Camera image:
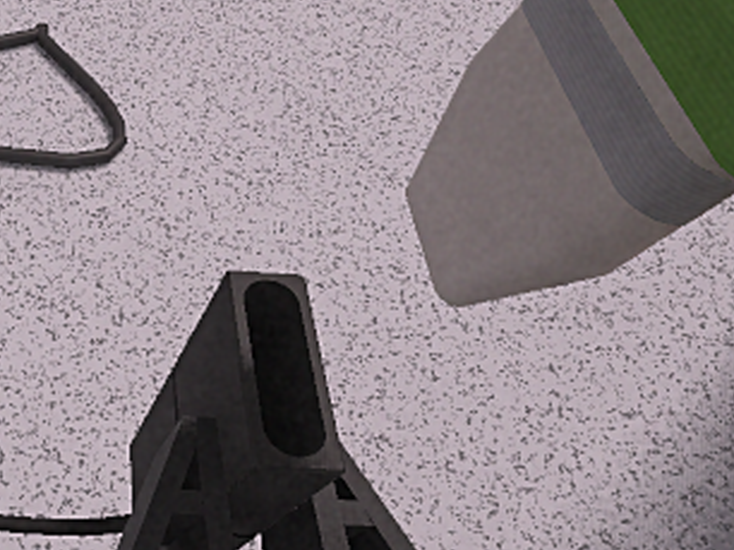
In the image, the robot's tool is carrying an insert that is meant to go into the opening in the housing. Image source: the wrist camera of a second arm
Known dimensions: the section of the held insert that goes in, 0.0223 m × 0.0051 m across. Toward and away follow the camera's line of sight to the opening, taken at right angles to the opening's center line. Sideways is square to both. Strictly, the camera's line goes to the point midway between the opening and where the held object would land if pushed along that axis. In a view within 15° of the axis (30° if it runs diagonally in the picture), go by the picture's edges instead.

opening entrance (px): (282, 362)
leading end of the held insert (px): (435, 242)
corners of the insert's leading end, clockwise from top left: (401, 182), (433, 189), (474, 309), (438, 302)
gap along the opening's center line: 2.20 cm
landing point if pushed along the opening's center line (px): (307, 380)
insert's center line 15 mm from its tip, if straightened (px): (596, 71)
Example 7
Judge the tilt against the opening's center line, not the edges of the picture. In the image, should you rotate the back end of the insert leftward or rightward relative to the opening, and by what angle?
Leftward, 5°
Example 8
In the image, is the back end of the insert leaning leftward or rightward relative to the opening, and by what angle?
Rightward, 5°
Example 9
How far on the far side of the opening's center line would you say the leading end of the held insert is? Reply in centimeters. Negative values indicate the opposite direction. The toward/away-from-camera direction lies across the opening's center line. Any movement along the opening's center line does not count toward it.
-0.01
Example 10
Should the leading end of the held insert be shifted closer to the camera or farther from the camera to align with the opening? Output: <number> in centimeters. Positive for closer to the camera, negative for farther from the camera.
-0.01
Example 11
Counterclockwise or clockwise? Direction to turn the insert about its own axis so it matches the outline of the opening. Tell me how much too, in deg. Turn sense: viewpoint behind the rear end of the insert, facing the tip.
counterclockwise, 2 deg
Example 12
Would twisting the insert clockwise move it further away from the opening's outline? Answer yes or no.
Yes
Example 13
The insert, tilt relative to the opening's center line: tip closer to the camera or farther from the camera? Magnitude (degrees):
closer, 6 deg
